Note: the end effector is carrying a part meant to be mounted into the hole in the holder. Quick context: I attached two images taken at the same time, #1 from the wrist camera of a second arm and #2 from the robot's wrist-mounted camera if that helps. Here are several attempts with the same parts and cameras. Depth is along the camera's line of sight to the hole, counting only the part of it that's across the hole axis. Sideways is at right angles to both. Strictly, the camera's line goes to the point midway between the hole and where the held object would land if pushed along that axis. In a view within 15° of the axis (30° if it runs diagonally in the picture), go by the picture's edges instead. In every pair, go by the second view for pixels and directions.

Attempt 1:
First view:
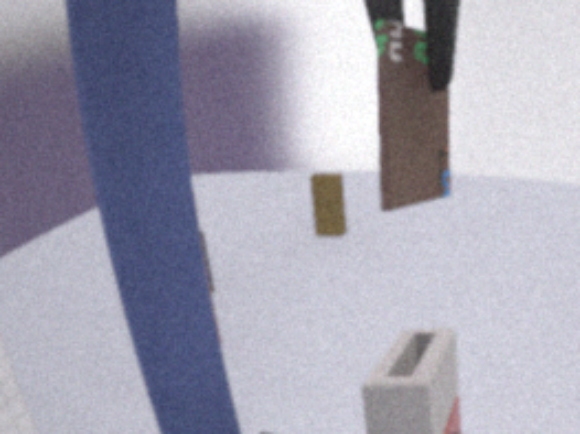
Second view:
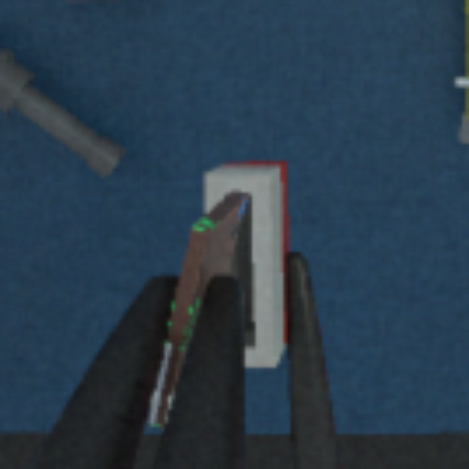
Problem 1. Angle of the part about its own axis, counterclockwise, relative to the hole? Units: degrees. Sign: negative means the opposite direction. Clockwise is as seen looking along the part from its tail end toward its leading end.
-16
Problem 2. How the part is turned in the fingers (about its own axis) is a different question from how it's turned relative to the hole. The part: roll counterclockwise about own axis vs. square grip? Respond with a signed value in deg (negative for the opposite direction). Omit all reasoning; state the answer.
-16
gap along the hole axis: 27 mm

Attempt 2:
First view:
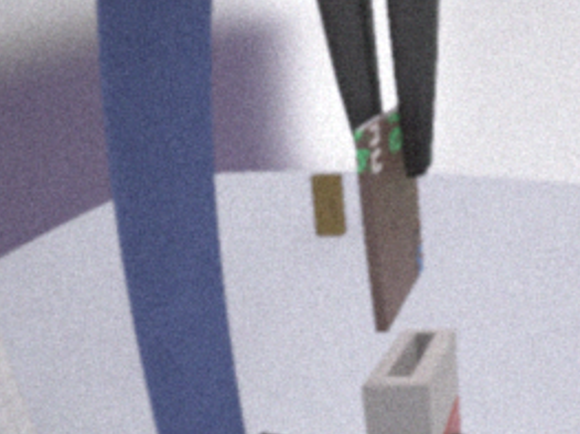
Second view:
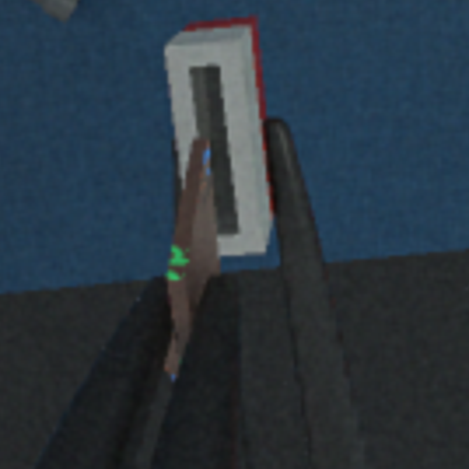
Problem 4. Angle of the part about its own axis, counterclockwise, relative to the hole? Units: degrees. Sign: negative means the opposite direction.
-4
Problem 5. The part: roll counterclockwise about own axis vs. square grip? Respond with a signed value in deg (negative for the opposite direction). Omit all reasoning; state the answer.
-1
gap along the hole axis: 12 mm
